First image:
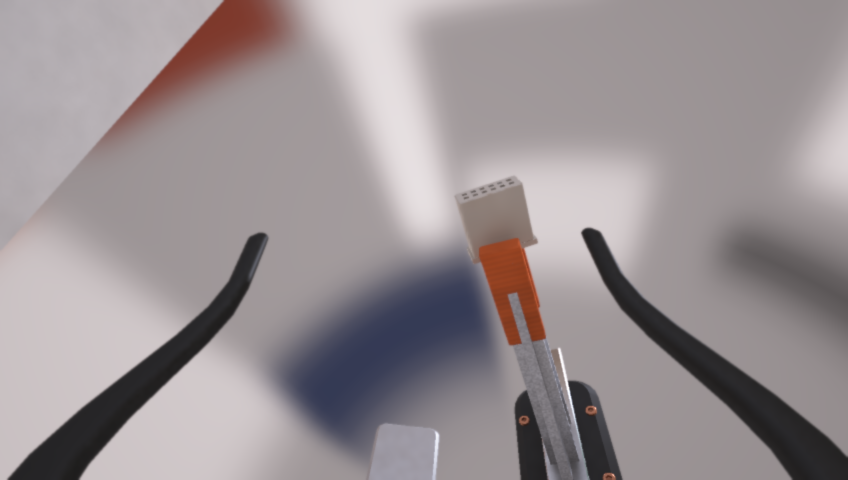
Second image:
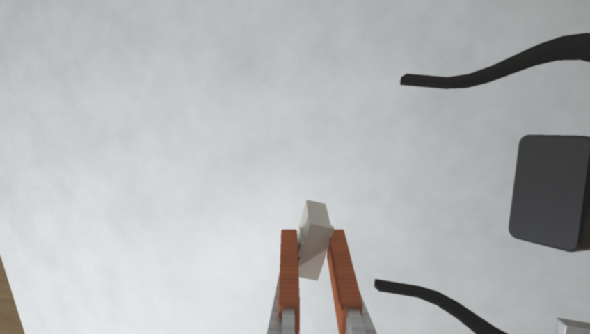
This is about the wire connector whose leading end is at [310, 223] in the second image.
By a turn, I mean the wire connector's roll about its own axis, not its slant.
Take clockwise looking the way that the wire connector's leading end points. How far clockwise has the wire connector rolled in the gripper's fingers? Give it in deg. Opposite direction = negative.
14
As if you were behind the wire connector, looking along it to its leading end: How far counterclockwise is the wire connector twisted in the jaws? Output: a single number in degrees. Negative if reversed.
-14
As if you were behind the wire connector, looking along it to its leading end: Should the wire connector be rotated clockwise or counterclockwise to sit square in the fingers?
counterclockwise
